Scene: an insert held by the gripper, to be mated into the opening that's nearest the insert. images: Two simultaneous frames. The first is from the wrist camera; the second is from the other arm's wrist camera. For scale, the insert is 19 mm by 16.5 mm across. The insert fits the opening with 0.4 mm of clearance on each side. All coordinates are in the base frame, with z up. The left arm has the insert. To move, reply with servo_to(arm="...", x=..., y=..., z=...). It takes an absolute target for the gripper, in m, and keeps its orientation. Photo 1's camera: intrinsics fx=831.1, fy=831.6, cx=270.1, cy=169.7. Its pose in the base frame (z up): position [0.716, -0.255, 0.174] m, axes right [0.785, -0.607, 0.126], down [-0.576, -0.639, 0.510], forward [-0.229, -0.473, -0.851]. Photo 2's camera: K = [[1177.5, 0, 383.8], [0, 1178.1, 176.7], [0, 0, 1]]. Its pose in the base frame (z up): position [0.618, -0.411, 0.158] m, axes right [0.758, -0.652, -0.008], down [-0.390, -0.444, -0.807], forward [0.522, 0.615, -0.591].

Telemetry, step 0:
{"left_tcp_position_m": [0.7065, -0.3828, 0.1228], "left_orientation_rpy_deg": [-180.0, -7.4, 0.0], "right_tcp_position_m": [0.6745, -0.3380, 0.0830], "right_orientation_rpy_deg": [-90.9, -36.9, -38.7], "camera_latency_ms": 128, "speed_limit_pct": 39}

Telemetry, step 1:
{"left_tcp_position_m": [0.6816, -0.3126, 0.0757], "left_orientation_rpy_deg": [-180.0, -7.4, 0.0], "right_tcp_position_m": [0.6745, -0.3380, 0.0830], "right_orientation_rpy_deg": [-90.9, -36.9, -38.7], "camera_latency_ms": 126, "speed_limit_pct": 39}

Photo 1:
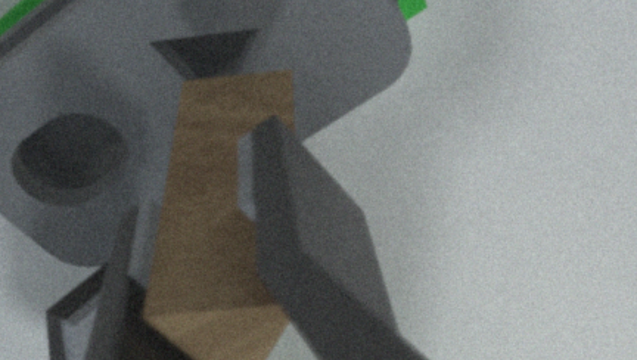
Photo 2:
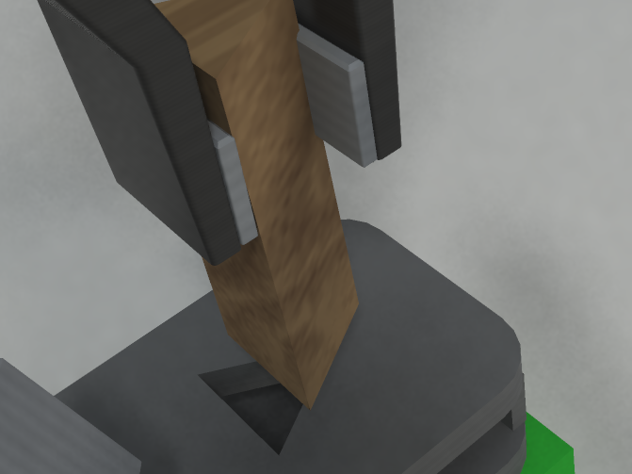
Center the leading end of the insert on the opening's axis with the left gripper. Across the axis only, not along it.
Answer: servo_to(arm="left", x=0.6779, y=-0.3073, z=0.0752)
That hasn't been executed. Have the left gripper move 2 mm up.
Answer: servo_to(arm="left", x=0.6816, y=-0.3126, z=0.0777)
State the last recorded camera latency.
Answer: 126 ms
